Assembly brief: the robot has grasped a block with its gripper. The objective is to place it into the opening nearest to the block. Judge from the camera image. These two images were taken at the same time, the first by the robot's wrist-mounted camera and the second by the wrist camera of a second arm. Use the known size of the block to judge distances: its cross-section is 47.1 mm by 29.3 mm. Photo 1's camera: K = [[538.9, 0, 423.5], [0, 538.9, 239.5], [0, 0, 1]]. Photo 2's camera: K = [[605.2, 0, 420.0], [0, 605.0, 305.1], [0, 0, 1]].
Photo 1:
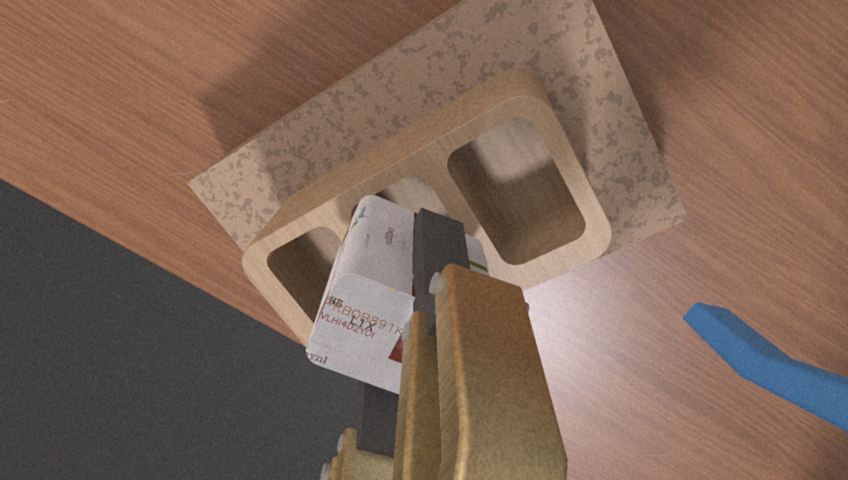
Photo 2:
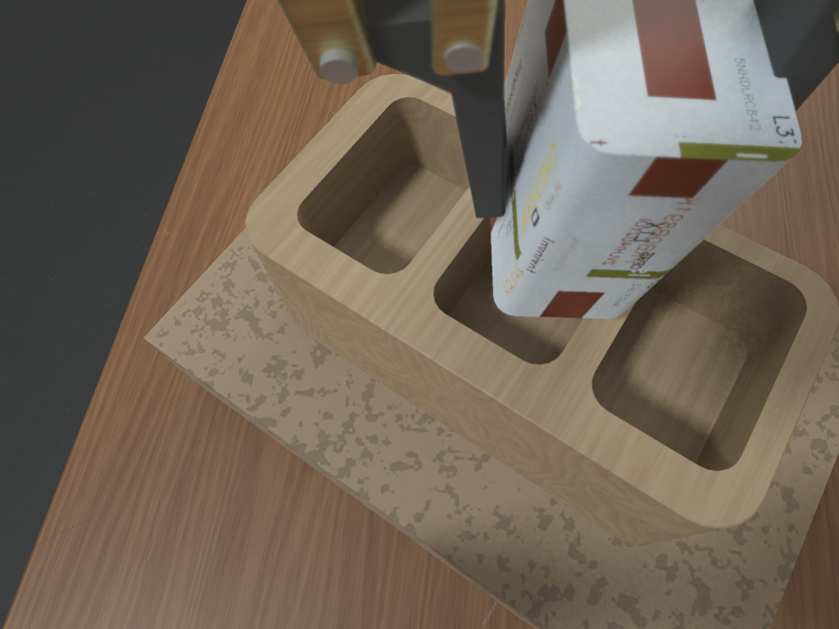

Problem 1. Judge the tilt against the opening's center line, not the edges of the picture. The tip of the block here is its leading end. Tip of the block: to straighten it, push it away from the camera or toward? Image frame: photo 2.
Toward

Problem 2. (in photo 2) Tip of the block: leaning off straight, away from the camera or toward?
Away

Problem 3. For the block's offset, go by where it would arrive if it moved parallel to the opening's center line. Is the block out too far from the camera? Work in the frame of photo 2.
Yes

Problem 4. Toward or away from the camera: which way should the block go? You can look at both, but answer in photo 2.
Toward the camera

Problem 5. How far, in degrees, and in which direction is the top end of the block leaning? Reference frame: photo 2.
7° to the right

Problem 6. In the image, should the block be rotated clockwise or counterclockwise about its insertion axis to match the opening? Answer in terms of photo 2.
clockwise

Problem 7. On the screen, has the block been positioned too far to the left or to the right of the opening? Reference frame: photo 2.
It has been positioned too far to the right.

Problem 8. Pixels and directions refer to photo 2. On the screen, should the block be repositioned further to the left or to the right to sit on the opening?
It should be repositioned further to the left.
